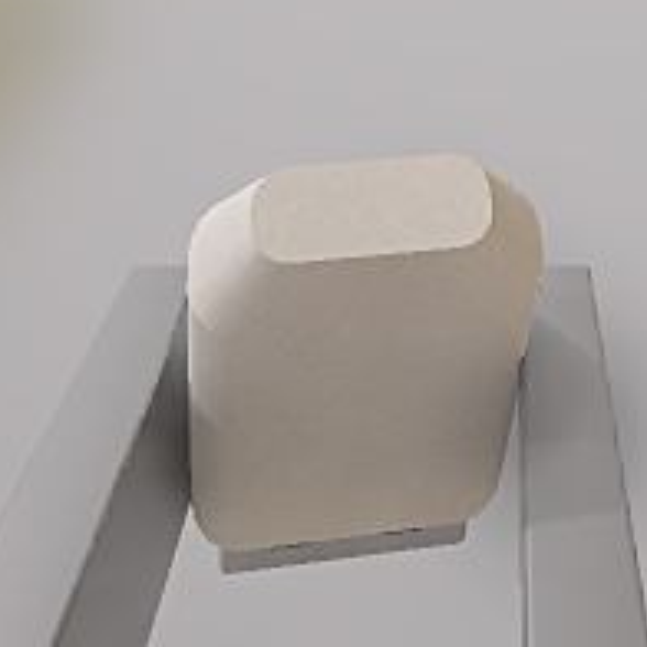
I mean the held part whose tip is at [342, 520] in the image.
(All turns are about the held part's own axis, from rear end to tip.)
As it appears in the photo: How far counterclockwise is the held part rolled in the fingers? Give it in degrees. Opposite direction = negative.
9
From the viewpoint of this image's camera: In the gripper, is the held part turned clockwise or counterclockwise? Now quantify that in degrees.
counterclockwise, 9°
